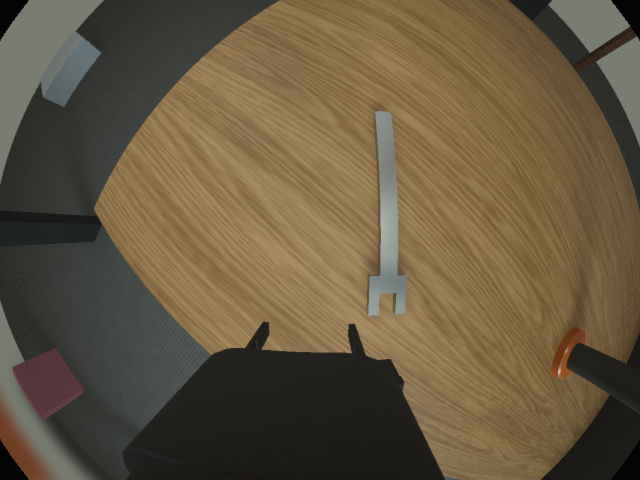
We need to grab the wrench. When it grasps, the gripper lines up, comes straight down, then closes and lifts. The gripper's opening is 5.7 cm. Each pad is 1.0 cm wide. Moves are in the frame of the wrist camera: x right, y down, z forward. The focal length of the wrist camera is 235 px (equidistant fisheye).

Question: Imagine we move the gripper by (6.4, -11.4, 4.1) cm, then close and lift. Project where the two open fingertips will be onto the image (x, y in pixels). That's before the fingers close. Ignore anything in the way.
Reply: (350, 183) and (411, 185)

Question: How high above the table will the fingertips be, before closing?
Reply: 0.3 cm

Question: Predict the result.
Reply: It's held firmly, and lifts cleanly.

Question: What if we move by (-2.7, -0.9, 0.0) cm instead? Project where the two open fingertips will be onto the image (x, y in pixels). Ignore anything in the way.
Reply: (234, 314) and (310, 318)

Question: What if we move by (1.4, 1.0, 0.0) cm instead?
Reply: (288, 341) and (366, 342)
